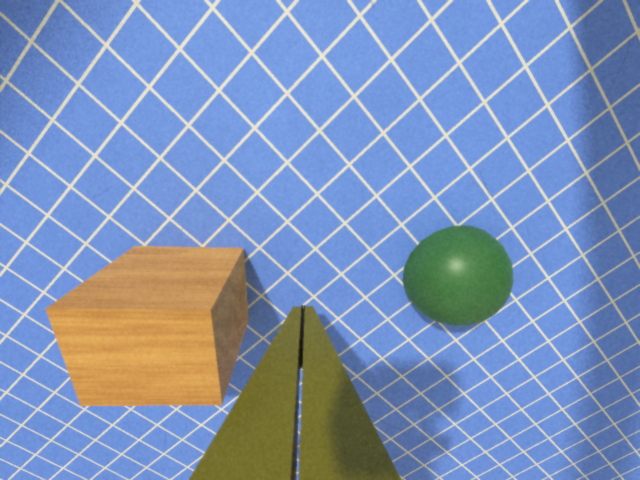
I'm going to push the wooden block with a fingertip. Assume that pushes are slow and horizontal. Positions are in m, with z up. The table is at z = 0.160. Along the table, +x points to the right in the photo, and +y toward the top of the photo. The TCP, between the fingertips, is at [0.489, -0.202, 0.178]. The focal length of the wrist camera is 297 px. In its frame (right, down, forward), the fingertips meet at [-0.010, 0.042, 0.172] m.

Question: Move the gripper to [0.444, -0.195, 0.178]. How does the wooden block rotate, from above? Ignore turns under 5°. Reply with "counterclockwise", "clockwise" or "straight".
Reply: straight

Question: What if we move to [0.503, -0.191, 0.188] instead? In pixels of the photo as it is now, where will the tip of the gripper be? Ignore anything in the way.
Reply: [329, 308]
